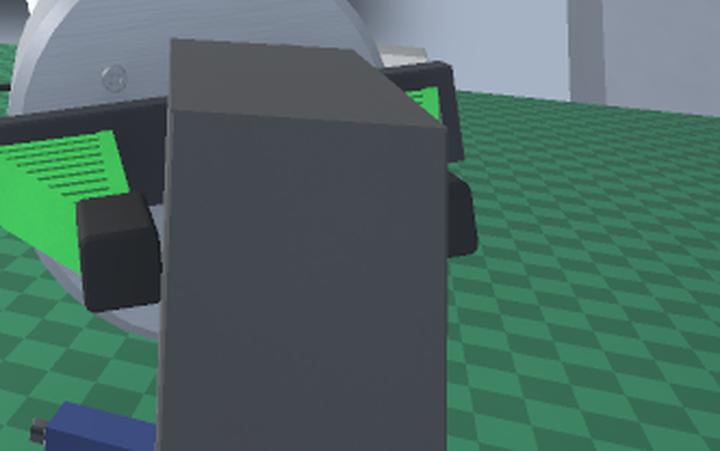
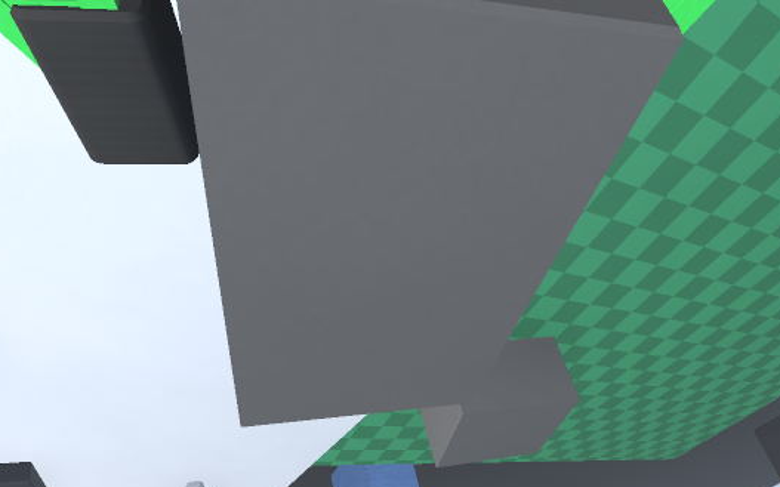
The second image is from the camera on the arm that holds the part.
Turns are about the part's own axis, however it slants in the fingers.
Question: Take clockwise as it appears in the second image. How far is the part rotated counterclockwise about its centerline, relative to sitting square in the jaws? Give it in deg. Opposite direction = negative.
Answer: 9
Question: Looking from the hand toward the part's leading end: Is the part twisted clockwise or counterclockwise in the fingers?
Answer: Counterclockwise
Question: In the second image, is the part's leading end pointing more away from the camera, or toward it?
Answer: Away
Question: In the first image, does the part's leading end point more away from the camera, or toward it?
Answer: Toward
